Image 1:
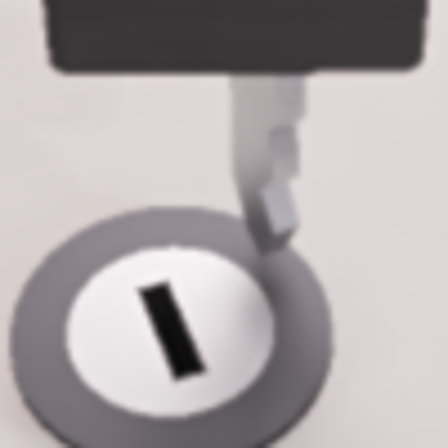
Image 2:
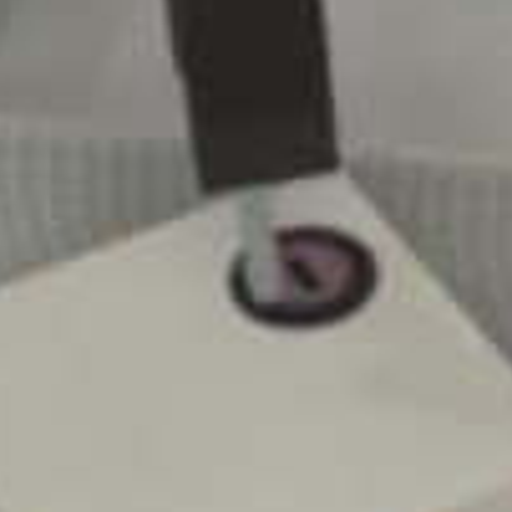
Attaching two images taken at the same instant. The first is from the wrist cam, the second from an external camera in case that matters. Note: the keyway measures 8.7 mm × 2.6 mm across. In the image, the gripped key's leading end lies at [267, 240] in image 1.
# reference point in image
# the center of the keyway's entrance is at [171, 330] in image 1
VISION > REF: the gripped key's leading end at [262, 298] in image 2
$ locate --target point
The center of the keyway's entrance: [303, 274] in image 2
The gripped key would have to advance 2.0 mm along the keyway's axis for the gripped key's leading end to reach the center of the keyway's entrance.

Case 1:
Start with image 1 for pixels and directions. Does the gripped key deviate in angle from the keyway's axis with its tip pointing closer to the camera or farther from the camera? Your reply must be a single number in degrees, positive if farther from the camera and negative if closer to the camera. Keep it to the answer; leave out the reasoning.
0
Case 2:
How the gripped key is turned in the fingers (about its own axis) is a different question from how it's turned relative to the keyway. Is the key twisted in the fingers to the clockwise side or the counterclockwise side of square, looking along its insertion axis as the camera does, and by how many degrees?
the counterclockwise side, 22 degrees
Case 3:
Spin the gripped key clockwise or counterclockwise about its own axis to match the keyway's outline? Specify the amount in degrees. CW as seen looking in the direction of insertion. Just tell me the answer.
3 degrees clockwise
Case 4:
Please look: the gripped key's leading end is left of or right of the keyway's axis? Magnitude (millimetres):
7 mm right
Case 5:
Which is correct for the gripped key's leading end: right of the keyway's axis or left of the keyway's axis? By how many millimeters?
7 mm right
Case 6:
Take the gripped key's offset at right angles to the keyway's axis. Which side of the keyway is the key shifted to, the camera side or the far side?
The far side, 6 mm.
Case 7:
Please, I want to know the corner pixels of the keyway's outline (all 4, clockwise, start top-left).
[134, 288], [169, 278], [209, 373], [173, 383]
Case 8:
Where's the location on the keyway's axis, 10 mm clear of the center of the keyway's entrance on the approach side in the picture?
[165, 238]
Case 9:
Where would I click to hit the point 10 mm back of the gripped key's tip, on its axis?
[266, 145]
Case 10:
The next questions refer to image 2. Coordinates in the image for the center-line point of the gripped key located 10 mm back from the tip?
[257, 246]
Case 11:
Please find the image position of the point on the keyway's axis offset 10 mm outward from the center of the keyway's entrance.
[298, 222]
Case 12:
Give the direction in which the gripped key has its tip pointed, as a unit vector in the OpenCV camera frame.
[-0.01, 0.78, 0.62]
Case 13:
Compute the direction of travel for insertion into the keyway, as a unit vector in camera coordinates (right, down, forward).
[-0.01, 0.78, 0.62]
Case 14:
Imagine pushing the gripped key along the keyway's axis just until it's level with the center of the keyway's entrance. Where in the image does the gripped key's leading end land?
[263, 308]
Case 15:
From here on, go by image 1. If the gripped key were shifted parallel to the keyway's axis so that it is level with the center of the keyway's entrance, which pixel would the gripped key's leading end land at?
[267, 258]
